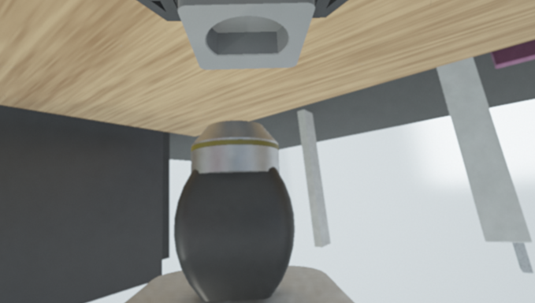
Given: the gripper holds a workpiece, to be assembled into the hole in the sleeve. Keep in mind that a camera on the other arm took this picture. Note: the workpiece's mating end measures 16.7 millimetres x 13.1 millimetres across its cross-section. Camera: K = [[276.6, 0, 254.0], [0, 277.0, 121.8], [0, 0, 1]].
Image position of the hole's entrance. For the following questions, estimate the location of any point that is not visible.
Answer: [247, 42]

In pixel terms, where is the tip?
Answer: [235, 127]

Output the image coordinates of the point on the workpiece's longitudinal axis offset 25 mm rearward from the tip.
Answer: [236, 266]

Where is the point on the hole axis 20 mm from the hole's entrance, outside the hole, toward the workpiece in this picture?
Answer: [250, 132]

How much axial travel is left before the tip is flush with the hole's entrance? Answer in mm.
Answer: 19.1 mm

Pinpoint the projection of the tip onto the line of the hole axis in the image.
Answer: [250, 127]

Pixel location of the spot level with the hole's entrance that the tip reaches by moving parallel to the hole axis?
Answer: [233, 42]

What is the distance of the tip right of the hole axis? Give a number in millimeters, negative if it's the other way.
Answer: -3.0
